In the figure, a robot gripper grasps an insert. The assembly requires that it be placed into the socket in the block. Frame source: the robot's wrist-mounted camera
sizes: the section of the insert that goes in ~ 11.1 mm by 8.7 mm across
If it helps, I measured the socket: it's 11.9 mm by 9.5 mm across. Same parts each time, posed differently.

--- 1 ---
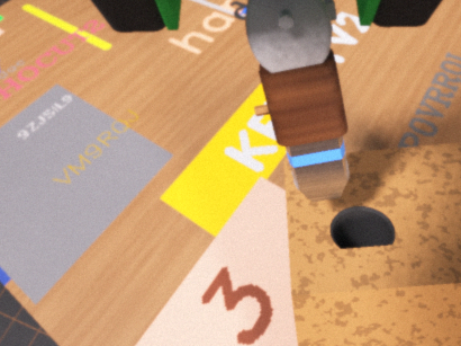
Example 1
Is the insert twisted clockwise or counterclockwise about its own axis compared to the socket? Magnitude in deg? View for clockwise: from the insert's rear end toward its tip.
0.0°
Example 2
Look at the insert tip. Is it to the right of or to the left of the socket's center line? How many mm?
left, 7.0 mm
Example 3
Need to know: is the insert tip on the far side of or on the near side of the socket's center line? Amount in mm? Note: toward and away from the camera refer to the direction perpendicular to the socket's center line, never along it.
far side, 1.0 mm
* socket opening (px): [362, 230]
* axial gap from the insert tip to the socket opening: 8.8 mm

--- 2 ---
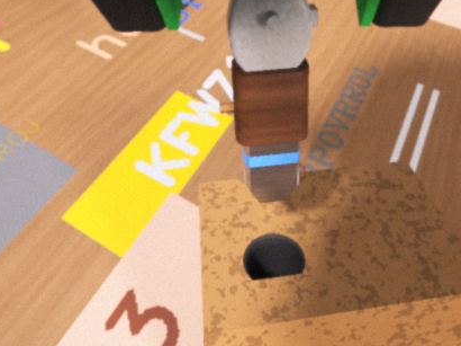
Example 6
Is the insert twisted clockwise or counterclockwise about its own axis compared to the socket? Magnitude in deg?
clockwise, 1.4°
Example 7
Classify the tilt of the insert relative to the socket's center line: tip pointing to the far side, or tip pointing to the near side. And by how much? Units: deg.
near side, 1.3°
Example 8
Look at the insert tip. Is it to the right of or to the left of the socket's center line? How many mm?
left, 0.7 mm
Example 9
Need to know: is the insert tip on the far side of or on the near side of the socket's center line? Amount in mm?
far side, 3.3 mm
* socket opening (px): [274, 259]
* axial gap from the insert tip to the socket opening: 14.6 mm

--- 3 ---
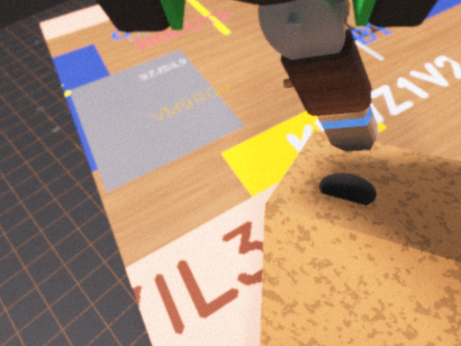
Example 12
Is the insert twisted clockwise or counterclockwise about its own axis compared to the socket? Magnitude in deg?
counterclockwise, 6.8°
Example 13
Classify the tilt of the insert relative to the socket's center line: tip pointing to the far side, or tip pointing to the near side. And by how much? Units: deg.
far side, 27.4°
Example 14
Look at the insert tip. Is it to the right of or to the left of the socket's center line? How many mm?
right, 1.4 mm
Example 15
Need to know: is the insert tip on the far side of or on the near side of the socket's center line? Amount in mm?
near side, 0.7 mm
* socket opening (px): [347, 189]
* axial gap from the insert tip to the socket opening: 12.3 mm

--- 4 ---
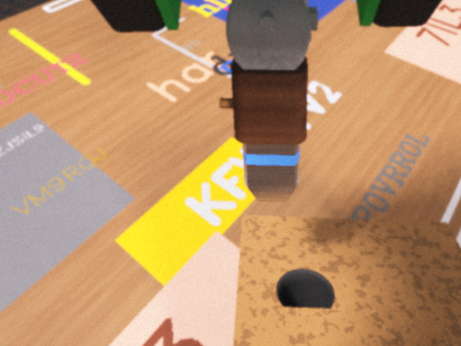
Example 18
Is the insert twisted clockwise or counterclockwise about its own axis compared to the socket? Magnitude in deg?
clockwise, 3.4°
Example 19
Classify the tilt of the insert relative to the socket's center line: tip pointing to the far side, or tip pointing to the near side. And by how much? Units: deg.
far side, 7.5°
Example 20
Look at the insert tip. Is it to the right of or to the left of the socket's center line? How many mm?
left, 8.4 mm
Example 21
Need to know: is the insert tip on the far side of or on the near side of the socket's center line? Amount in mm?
near side, 2.5 mm
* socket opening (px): [305, 291]
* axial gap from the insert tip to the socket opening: 25.8 mm

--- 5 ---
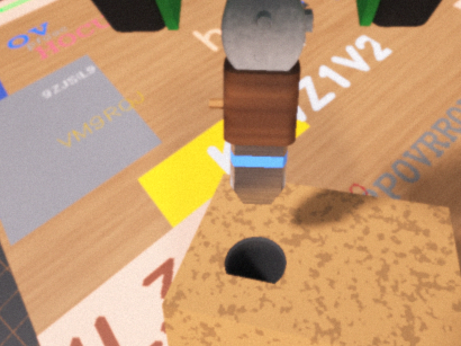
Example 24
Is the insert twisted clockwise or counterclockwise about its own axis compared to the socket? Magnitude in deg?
counterclockwise, 13.5°
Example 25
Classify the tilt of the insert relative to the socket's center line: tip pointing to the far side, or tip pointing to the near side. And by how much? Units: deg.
near side, 0.5°
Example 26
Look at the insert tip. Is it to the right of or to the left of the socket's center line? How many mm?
right, 0.8 mm
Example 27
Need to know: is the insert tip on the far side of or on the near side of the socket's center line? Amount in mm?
far side, 2.3 mm
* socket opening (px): [255, 261]
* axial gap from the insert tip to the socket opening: 15.2 mm

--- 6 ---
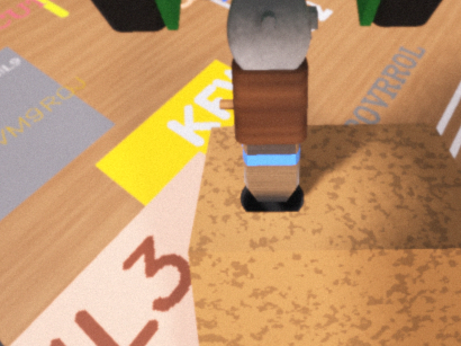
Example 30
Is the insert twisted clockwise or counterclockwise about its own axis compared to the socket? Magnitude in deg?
0.0°
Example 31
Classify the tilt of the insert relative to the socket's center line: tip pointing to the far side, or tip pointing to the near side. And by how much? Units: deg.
0.0°
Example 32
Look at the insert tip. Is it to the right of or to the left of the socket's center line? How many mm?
0.0 mm
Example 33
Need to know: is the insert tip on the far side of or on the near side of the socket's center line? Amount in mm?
0.0 mm
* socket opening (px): [272, 196]
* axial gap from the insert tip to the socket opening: 0.5 mm

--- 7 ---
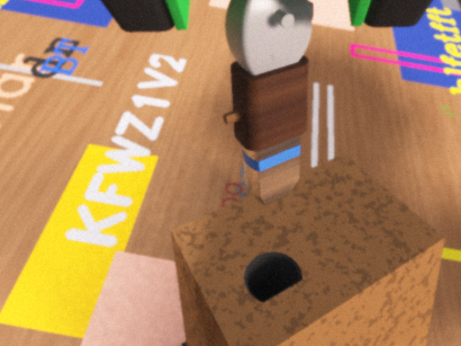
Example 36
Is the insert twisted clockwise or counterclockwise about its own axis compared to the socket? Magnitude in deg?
0.0°
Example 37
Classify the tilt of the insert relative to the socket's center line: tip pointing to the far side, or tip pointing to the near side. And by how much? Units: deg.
far side, 0.2°
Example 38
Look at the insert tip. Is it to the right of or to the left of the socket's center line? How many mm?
right, 0.1 mm
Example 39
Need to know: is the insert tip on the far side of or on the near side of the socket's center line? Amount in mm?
near side, 0.2 mm
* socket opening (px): [273, 276]
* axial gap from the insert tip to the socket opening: 23.9 mm

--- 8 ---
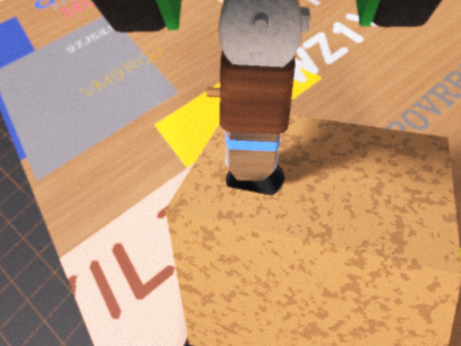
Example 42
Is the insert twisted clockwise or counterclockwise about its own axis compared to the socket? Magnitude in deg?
counterclockwise, 16.8°
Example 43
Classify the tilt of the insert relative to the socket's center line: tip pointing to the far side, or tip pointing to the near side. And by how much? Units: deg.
far side, 6.3°
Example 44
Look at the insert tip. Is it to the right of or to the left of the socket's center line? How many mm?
left, 1.0 mm
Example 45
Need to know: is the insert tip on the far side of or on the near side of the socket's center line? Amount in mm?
near side, 1.3 mm
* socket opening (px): [255, 177]
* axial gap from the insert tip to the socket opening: 2.5 mm
